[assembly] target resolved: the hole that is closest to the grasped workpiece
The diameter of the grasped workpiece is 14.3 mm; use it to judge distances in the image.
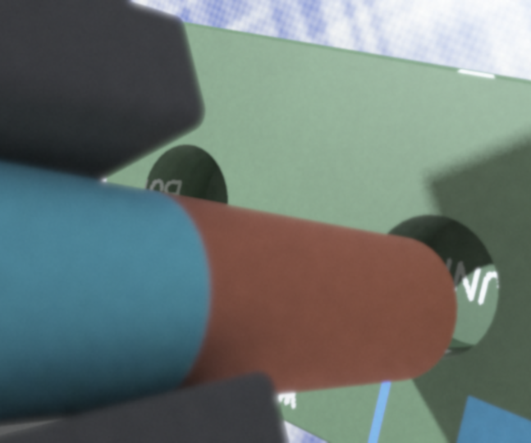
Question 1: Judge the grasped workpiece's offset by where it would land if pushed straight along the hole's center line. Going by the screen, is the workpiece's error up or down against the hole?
The error is down on the screen.
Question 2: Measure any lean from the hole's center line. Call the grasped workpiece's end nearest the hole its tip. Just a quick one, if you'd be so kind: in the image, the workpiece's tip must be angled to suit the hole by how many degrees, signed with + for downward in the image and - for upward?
-7°
